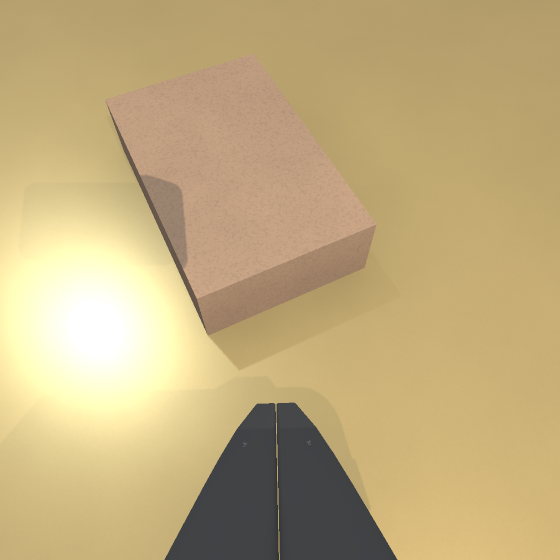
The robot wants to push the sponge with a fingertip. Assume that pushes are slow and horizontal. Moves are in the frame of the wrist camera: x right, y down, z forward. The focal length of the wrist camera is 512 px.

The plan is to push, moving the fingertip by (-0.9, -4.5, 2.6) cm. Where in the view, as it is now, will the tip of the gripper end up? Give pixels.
(247, 252)

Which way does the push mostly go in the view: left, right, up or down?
up

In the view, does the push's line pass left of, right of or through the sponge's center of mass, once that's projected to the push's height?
Through it

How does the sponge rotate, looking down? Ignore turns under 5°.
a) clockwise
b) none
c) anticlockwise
b

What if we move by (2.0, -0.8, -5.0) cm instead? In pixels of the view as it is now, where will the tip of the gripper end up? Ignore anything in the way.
(391, 447)
